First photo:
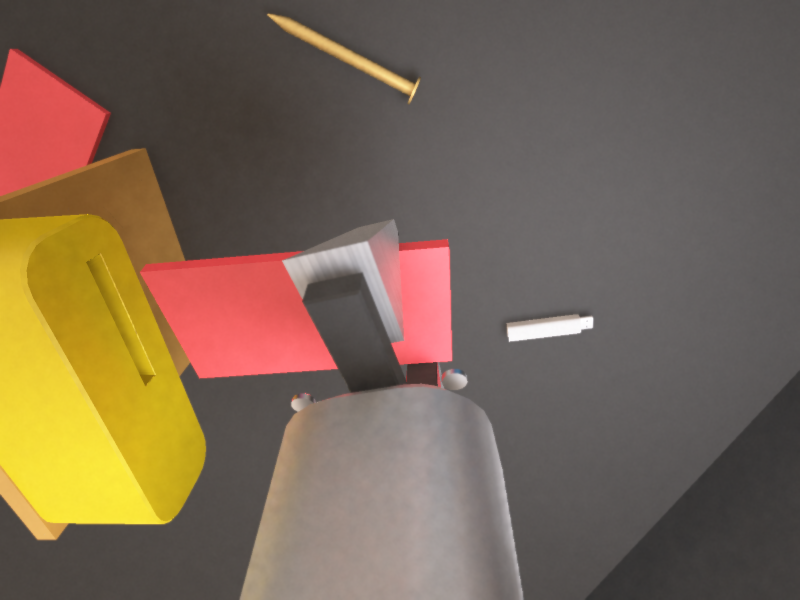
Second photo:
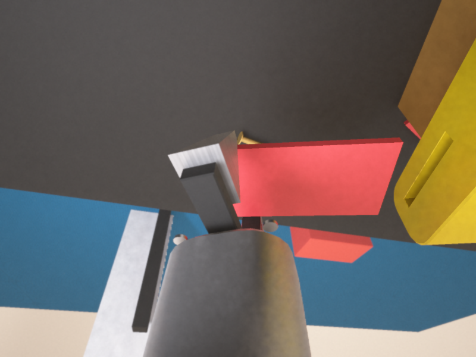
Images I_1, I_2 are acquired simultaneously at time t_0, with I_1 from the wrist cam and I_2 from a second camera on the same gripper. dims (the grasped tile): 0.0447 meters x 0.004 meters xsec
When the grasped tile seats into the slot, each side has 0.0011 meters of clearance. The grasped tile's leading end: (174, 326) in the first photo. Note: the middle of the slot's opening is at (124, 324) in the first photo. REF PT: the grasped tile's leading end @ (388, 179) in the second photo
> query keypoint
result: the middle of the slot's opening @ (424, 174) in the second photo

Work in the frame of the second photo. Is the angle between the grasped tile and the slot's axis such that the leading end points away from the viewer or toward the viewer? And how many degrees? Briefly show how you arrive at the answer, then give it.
If it were straight, the grasped tile would be seen about 64° from end-on
It's seen about 67° from end-on
Its rear end leans 67 - 64 = 3° away from the viewer, so its leading end points toward the viewer
=> 3° toward

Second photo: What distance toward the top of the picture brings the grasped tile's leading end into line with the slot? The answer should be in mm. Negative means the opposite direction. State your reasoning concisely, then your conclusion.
Leading end at (388, 179), slot at (424, 174)
Gap along the axis ≈ 18.2 mm
Pushed straight in, it lands at (427, 177)
Its miss has a component of 3.4 px toward the bottom of the picture
Scale that way ≈ 2.07 px/mm
Offset = 3.4 / 2.07 = 1.6 mm
=> 1.6

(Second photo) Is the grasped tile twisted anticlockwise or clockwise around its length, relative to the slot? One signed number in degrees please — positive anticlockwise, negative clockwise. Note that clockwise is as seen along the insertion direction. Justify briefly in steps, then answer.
Across its leading end, its midline runs from (377, 211) to (401, 139)
Matched to the slot, that would run from (374, 206) to (405, 144)
So it's rolled about 9° anticlockwise
=> 9

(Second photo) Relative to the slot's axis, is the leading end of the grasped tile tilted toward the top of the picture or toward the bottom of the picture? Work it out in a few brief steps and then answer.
Leading end at (388, 179)
50 mm back along its center line: (283, 182)
If it were straight, that would be at (284, 186)
The difference has a component of 3.5 px toward the top of the picture
At about 1.99 px/mm, that's 3.5 / 1.99 = 1.8 mm
Its rear end leans asin(1.8 / 50) = 2° that way, so its leading end points toward the bottom of the picture
=> Down

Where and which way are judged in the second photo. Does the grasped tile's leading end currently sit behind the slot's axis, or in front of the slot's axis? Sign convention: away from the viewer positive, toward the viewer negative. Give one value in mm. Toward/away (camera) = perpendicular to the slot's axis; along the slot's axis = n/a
-1.5
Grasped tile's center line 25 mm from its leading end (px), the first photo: (252, 320)
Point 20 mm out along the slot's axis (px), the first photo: (183, 322)
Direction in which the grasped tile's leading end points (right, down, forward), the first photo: [-1.00, 0.08, 0.05]
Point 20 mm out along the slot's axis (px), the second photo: (382, 176)
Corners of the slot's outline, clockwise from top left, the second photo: (445, 131), (453, 141), (408, 207), (403, 198)
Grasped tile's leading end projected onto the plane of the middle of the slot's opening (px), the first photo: (120, 328)

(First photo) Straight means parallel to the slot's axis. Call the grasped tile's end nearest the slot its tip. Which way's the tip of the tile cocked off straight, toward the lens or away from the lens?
Toward
